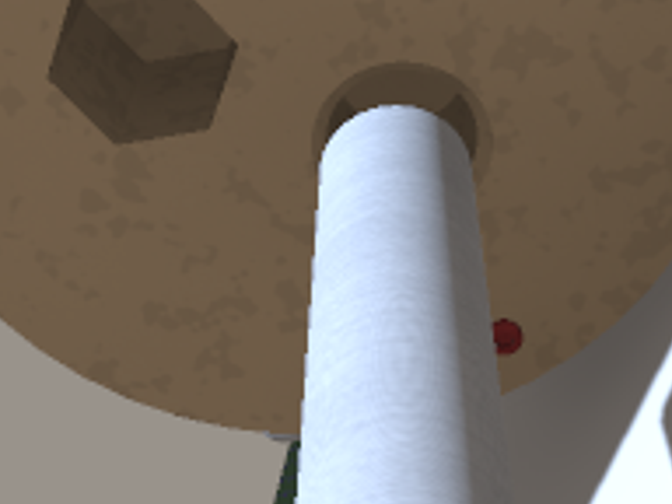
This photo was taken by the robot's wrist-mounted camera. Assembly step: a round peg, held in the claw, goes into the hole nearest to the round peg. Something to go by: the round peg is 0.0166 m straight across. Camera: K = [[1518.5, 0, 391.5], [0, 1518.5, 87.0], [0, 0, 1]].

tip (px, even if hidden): (395, 169)
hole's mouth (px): (402, 145)
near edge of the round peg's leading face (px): (393, 111)
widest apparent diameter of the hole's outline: 153 px
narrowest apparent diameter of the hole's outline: 136 px
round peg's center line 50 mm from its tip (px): (403, 451)
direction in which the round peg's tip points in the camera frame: [-0.01, -0.40, 0.92]
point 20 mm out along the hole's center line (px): (405, 230)
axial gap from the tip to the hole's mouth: 7.5 mm
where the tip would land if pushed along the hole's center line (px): (395, 139)
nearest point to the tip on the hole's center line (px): (403, 175)
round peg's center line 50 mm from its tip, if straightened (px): (403, 452)
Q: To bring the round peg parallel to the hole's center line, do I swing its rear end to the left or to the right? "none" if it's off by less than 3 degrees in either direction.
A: none
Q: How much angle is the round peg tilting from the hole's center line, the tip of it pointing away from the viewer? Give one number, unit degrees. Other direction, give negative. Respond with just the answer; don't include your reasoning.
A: 0
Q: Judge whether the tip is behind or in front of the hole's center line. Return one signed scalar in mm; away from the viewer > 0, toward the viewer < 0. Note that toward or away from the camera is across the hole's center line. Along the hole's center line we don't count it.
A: -0.8
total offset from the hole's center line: 1.1 mm
